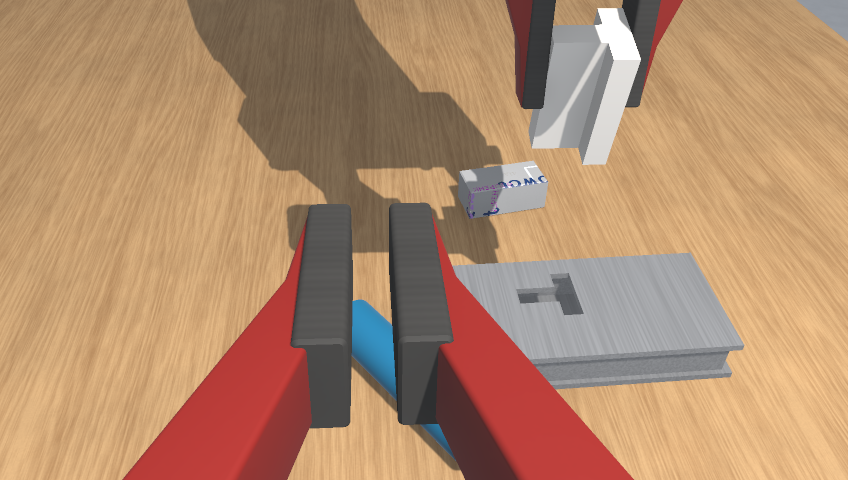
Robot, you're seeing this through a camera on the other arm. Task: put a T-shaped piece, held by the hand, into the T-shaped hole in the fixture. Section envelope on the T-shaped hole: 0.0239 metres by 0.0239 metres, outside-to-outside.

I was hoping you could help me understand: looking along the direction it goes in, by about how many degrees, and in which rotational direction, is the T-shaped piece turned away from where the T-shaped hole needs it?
2° clockwise
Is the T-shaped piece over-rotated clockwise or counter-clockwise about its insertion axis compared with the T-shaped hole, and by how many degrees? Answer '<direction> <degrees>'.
clockwise 2
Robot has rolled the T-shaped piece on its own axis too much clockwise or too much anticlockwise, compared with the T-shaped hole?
clockwise
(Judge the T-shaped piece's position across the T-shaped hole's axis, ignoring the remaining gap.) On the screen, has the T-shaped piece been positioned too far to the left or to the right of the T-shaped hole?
It has been positioned too far to the left.
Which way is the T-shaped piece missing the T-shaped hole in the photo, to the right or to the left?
It's missing it to the left.
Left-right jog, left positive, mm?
-3.3 mm
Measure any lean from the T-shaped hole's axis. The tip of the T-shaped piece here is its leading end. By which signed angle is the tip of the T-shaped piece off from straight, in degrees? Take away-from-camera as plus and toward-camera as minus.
+13°
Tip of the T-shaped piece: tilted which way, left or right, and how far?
4° to the left
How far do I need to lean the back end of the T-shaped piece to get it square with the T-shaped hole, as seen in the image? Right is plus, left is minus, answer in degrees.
-4°
